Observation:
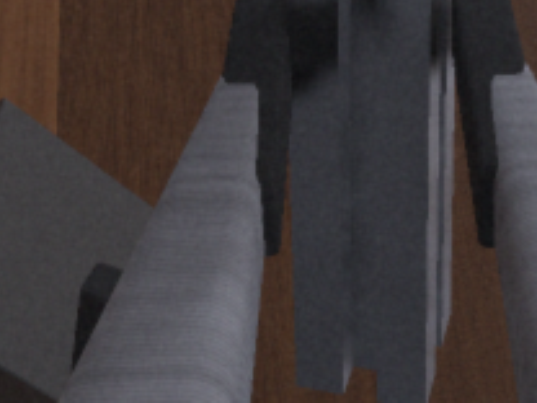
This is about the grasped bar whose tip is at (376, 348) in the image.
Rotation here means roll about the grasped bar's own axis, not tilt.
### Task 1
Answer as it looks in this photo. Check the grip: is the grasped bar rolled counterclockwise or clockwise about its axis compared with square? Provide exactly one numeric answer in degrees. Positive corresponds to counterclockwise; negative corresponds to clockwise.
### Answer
-15
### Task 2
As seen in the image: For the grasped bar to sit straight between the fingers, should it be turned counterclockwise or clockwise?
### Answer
counterclockwise
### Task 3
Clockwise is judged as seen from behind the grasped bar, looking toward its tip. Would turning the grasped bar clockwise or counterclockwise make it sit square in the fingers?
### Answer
counterclockwise
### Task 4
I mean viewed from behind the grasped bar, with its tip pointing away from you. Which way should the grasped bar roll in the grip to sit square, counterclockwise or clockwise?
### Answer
counterclockwise
